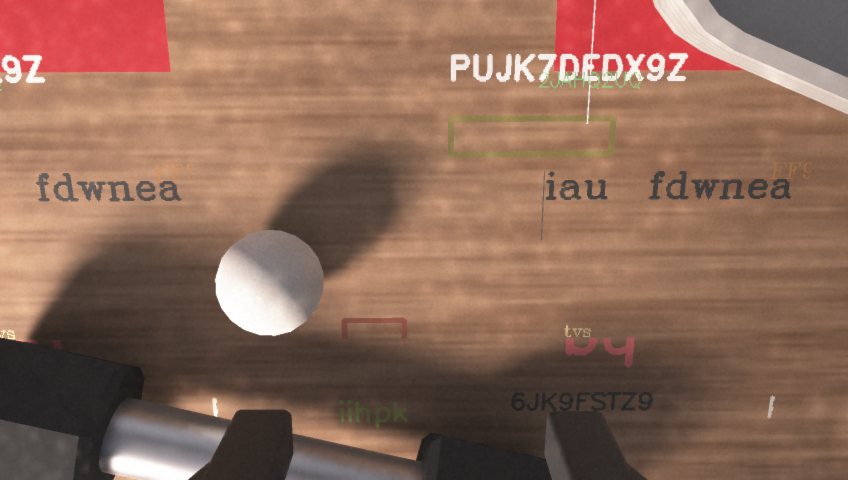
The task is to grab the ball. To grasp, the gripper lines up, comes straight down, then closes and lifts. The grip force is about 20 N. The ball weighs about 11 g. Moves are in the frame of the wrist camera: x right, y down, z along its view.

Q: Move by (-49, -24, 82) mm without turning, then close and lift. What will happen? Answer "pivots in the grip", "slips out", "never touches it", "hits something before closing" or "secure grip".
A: secure grip

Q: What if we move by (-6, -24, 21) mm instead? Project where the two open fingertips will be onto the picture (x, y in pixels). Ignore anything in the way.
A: (285, 296) and (501, 297)

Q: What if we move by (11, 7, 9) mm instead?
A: (356, 457) and (592, 458)
